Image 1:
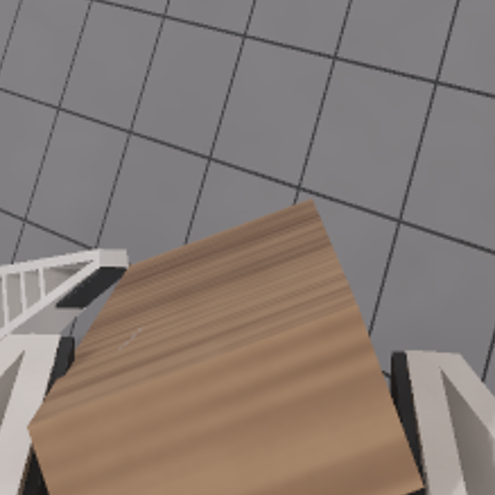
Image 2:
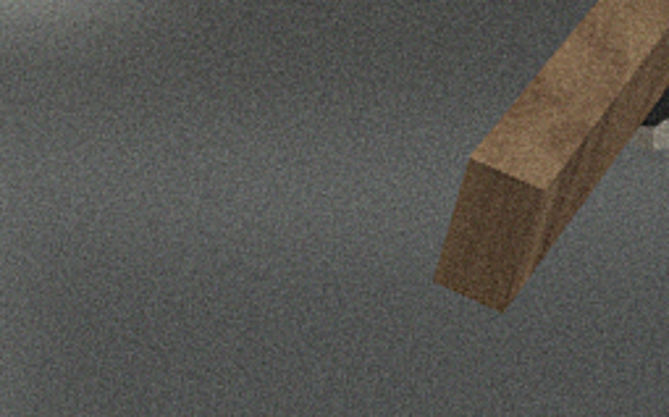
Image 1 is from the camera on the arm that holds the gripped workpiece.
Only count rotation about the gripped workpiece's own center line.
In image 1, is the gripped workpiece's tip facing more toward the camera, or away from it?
away
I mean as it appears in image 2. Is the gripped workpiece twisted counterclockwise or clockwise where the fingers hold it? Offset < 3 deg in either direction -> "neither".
clockwise
